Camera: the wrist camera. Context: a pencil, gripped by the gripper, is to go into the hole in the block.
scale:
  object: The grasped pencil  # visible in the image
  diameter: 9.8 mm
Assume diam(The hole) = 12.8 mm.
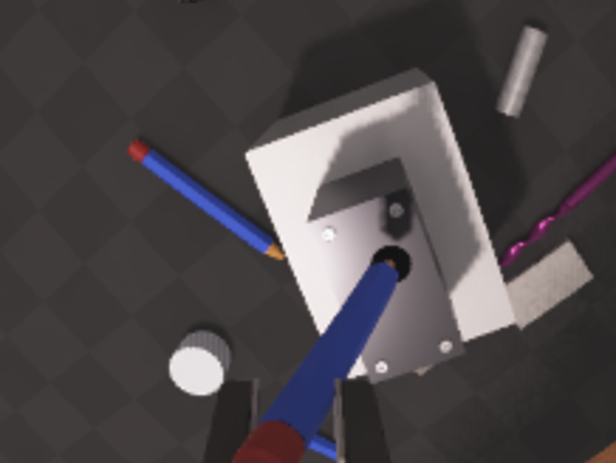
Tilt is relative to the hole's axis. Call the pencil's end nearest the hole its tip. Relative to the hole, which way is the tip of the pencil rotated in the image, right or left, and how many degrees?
Right, 13 degrees
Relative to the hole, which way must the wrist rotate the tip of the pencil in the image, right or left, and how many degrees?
Left, 13 degrees
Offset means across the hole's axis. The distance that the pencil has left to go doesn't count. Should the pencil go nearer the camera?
No
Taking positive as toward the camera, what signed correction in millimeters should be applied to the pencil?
-4.2 mm
